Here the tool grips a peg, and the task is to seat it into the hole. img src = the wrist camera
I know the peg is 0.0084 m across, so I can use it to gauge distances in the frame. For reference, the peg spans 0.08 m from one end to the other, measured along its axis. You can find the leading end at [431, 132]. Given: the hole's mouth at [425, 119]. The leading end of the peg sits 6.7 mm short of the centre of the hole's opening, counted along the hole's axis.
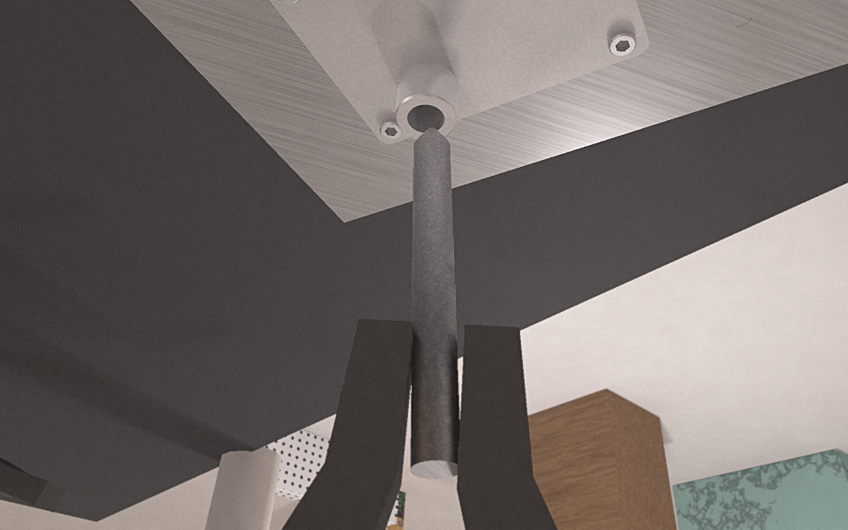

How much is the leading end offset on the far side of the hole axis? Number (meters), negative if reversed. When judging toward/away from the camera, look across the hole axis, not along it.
-0.0023
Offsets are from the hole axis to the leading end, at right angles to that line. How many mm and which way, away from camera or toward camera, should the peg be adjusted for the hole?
2.3 mm away from the camera.
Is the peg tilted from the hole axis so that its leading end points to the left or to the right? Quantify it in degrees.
left, 3°
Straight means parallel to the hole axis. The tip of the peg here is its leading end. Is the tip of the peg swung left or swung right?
It's swung left.
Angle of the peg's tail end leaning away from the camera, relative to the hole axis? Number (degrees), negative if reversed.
-1
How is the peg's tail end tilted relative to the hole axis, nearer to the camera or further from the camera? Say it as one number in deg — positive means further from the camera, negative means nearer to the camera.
-1
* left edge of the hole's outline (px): [407, 117]
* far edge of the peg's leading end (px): [431, 136]
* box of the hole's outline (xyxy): [407, 104, 444, 132]
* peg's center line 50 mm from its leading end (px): [434, 314]
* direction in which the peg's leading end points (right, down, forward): [0.00, -0.80, 0.60]
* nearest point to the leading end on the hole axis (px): [424, 138]
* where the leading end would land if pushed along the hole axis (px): [432, 112]
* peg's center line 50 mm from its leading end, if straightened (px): [418, 317]
